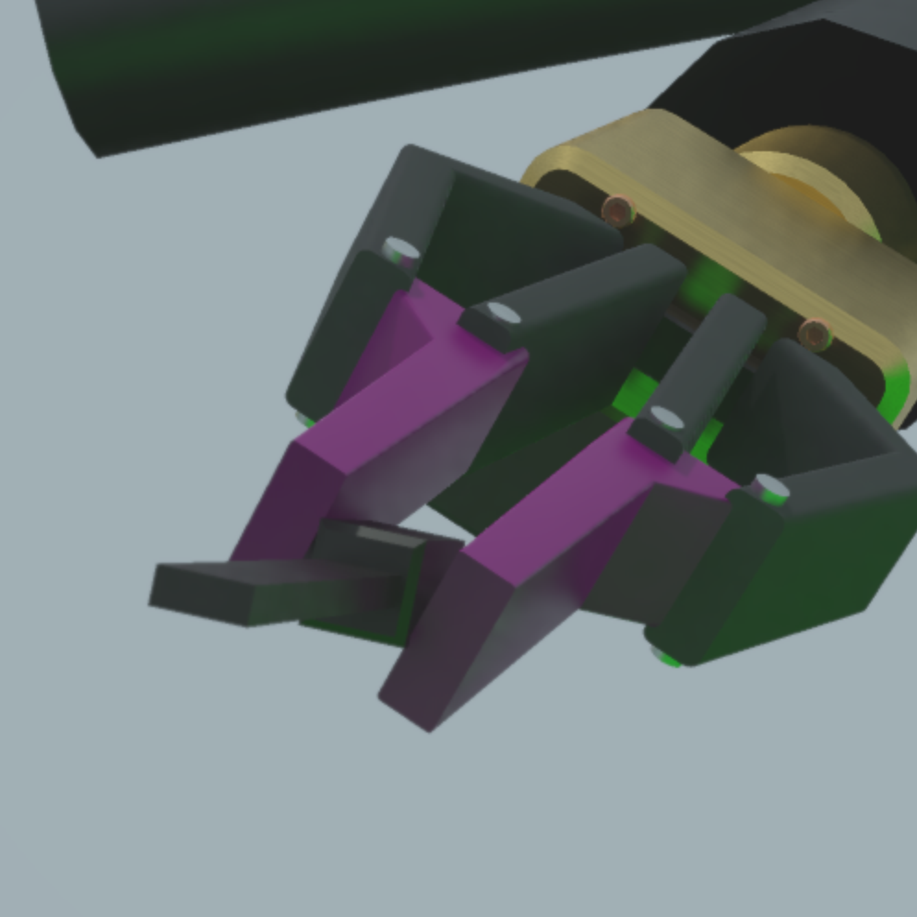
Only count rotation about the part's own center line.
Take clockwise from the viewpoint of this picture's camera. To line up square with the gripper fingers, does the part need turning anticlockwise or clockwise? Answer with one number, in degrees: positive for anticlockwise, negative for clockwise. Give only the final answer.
-21

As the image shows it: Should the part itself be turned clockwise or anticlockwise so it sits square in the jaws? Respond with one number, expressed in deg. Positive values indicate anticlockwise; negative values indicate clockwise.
-21

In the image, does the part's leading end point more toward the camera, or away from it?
Toward

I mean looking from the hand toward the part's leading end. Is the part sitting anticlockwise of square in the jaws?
No
